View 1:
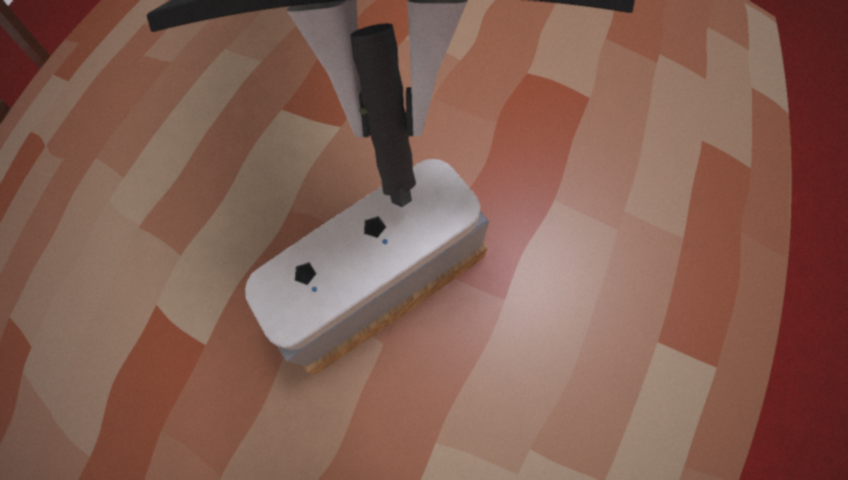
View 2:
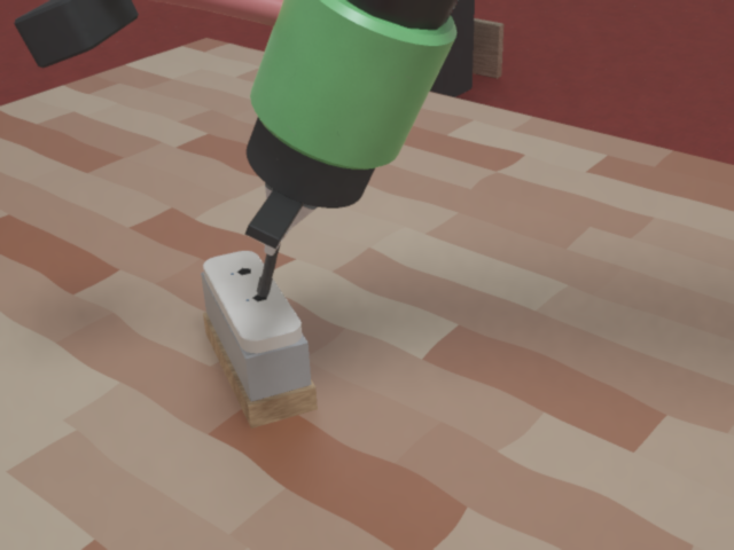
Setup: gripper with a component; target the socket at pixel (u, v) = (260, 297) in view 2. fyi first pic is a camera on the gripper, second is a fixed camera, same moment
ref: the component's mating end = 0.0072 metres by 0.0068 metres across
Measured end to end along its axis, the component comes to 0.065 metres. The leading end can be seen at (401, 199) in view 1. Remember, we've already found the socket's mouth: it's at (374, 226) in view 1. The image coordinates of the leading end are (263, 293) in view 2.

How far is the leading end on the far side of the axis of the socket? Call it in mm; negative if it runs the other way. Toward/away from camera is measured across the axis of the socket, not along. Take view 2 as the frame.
-12.3
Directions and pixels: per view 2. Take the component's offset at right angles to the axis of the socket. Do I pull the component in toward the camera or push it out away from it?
Push it out away from the camera, 12.3 mm.
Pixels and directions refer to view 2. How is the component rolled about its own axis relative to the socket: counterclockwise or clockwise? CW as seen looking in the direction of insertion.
clockwise
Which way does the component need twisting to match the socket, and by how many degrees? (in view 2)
Counterclockwise, 13°
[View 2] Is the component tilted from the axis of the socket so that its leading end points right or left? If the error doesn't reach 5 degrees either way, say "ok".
left
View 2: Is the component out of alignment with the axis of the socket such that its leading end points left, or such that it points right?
left
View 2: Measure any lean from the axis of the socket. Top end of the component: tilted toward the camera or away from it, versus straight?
Toward
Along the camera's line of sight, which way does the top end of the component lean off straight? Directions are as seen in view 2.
Toward the camera
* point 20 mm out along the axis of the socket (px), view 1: (365, 203)
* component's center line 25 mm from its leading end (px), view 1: (392, 146)
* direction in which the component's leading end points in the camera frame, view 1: [0.07, 0.59, 0.81]
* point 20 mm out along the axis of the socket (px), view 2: (256, 266)
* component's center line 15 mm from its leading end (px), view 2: (268, 270)
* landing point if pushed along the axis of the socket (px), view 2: (264, 309)
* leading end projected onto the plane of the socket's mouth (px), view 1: (403, 211)
